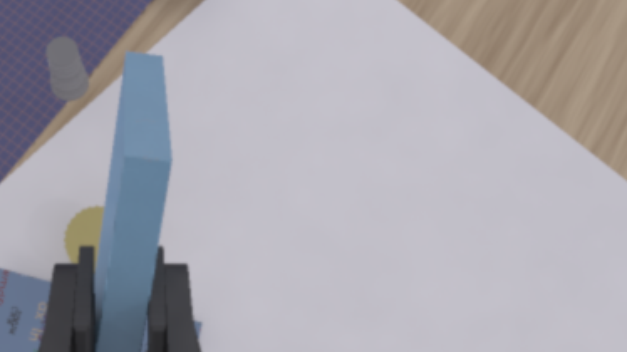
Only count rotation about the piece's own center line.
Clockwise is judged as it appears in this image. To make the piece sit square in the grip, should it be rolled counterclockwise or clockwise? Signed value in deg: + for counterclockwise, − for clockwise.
7
